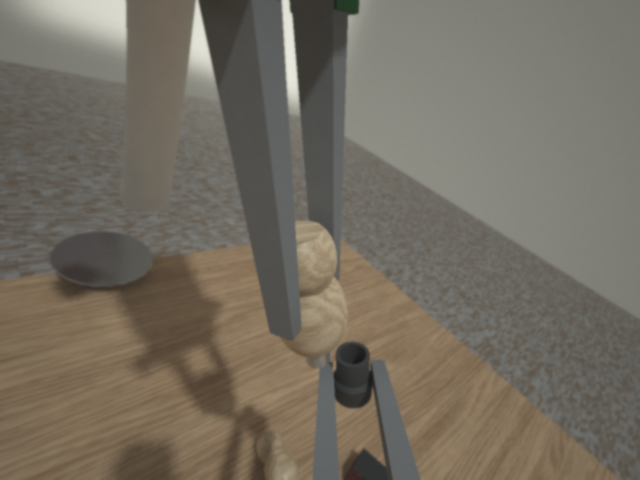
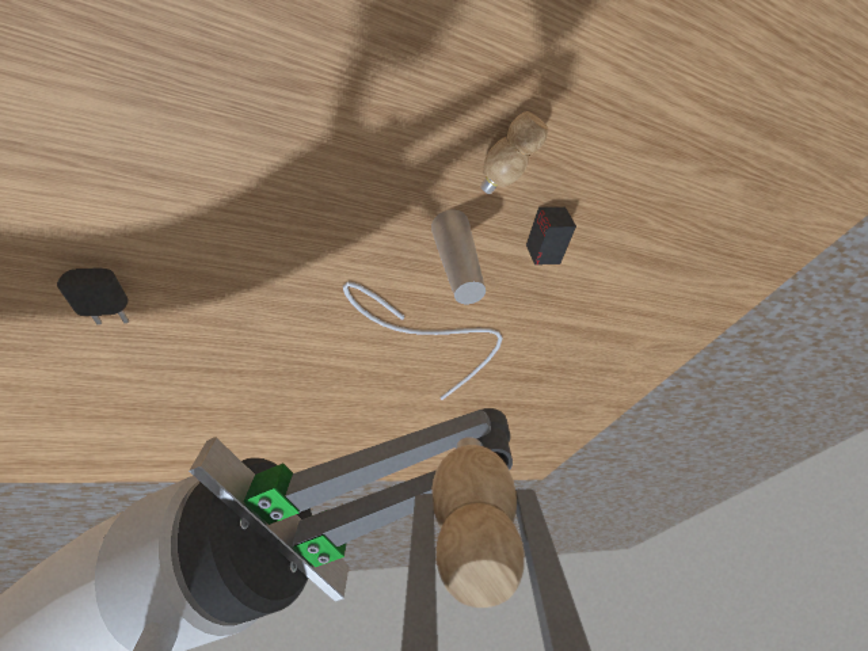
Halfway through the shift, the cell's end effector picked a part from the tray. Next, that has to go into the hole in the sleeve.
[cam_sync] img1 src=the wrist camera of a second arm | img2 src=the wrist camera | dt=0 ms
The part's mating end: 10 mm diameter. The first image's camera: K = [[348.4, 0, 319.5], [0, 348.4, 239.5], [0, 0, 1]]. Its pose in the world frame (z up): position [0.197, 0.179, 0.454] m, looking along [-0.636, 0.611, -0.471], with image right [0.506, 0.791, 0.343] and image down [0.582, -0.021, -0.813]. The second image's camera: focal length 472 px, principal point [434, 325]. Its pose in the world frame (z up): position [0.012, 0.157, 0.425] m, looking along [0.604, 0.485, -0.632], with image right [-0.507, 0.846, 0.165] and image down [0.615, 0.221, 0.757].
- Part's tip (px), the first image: [318, 358]
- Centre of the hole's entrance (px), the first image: [352, 353]
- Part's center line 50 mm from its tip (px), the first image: [298, 246]
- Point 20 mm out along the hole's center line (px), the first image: [352, 314]
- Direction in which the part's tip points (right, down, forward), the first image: [0.13, 0.89, 0.44]
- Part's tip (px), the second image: [468, 447]
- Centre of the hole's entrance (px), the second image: [494, 462]
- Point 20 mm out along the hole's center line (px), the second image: [502, 505]
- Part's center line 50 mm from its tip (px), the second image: [481, 567]
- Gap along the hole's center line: 2.4 mm
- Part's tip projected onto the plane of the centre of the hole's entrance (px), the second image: [468, 443]
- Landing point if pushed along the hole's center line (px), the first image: [318, 363]
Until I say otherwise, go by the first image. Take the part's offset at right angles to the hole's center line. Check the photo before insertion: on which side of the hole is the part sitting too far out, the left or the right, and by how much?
The left, 13.6 mm
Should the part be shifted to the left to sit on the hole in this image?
No
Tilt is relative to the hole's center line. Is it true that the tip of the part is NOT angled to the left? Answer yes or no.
yes
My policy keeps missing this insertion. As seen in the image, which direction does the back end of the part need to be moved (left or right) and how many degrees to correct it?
Right, 5.2 degrees
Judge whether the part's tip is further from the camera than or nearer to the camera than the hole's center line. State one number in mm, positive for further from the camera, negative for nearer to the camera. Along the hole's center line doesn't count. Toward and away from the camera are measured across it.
-4.7
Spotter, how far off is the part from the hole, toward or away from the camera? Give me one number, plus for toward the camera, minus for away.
+4.7 mm
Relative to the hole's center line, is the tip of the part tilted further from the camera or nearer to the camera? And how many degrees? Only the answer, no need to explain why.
Nearer, 0.9°
